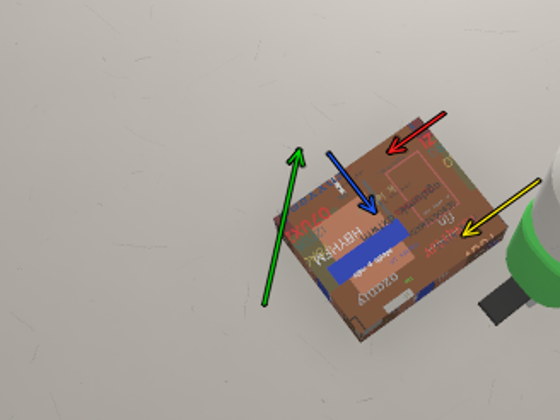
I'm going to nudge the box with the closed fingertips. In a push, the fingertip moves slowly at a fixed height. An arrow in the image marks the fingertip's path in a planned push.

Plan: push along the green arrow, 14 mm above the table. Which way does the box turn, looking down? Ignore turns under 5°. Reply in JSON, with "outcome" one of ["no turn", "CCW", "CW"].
{"outcome": "CW"}
